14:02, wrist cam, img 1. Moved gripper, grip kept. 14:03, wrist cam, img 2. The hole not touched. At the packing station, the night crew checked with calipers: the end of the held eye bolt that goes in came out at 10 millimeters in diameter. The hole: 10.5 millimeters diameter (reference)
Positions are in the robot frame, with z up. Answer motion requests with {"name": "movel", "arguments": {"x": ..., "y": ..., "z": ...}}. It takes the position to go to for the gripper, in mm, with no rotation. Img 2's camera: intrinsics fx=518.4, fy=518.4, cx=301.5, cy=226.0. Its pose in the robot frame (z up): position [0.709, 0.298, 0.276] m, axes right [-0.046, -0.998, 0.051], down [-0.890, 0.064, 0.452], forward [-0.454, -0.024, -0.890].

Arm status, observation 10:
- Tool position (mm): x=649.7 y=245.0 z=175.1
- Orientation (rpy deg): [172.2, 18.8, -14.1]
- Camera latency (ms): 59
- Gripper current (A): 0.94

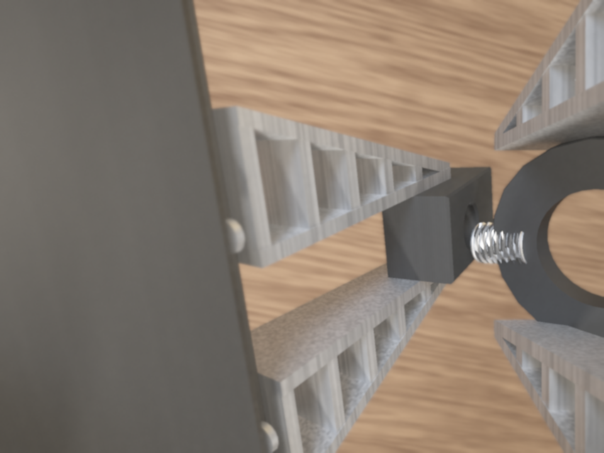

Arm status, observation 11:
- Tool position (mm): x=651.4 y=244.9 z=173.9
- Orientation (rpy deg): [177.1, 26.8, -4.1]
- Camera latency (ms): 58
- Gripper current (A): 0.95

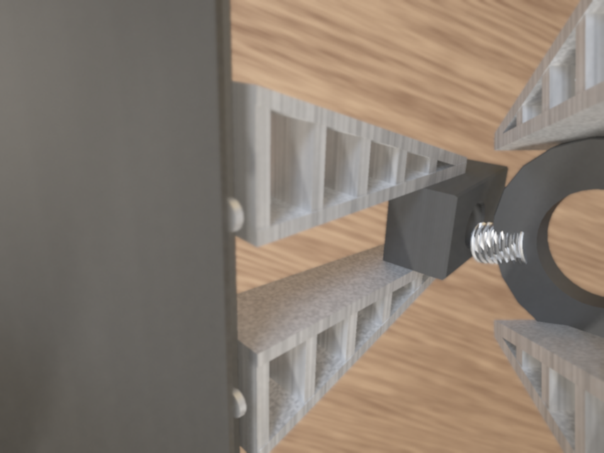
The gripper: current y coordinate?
244.9
